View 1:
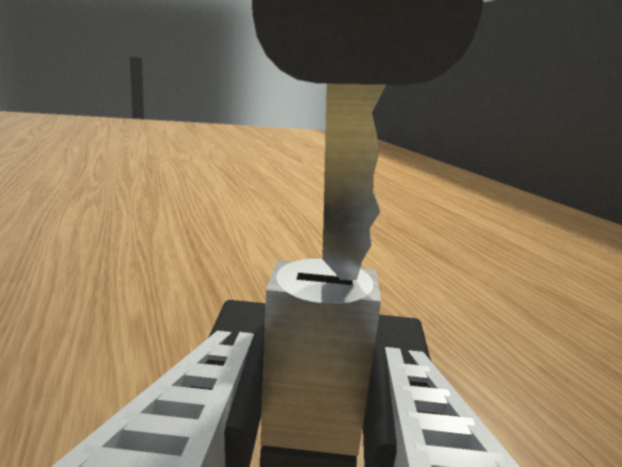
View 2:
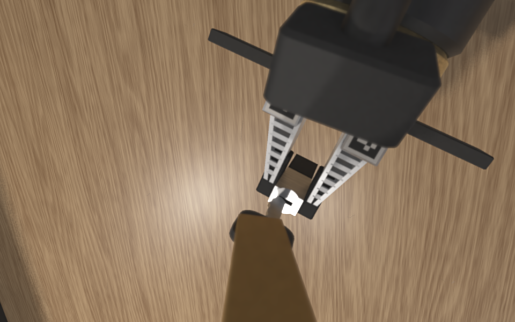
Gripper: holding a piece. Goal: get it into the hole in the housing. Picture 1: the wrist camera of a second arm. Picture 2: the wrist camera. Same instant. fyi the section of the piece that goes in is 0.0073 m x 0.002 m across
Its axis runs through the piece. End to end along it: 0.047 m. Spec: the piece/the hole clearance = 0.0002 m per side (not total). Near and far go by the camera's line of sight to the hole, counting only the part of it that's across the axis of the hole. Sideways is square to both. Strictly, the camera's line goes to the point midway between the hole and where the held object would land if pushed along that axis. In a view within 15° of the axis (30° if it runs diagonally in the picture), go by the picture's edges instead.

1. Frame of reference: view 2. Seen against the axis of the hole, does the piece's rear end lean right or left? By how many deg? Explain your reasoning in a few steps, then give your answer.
Tip at (278, 198)
10 mm back along its center line: (275, 206)
If it were straight, that would be at (273, 208)
The difference has a component of 1.1 px right
At about 2.28 px/mm, that's 1.1 / 2.28 = 0.5 mm
Its rear end leans asin(0.5 / 10) = 3° that way, so its tip points left
Answer: 3° right
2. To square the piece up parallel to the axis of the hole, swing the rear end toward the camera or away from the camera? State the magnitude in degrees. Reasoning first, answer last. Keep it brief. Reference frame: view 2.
Tip at (278, 198)
10 mm back along its center line: (275, 206)
If it were straight, that would be at (273, 208)
The difference has a component of 2.4 px toward the camera
At about 1.93 px/mm, that's 2.4 / 1.93 = 1.2 mm
Its rear end leans asin(1.2 / 10) = 7° that way, so its tip points away from the camera
Answer: 7° away
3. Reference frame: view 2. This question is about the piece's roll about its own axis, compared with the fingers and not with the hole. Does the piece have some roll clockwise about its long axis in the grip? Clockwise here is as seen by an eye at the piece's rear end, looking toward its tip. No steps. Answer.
yes
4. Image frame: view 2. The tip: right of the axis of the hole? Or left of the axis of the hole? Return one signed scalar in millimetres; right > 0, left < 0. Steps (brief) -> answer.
Tip at (278, 198), hole at (285, 200)
Gap along the axis ≈ 0.8 mm
Pushed straight in, it lands at (279, 197)
Its miss has a component of 6.8 px left
Scale that way ≈ 2.13 px/mm
Offset = 6.8 / 2.13 = 3.2 mm
Answer: -3.2
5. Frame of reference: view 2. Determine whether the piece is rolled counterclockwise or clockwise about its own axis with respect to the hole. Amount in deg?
1° counterclockwise
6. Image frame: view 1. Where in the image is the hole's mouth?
(324, 279)
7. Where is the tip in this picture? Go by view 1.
(348, 275)
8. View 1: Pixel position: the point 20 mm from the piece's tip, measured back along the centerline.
(357, 128)
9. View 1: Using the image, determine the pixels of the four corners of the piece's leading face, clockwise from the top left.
(340, 271), (356, 272), (357, 280), (340, 279)
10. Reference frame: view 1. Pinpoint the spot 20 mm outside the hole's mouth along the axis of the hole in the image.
(338, 129)
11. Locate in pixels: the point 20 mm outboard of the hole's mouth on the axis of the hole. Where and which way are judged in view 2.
(273, 222)
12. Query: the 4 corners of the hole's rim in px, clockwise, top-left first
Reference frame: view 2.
(278, 195), (293, 202), (291, 206), (276, 199)
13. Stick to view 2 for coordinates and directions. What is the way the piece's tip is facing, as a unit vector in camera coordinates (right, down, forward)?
[0.22, -0.25, 0.94]
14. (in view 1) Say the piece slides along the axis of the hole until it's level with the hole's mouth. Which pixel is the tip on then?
(348, 281)
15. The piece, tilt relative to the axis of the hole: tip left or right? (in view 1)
right
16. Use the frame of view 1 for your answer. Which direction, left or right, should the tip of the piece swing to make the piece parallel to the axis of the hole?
left
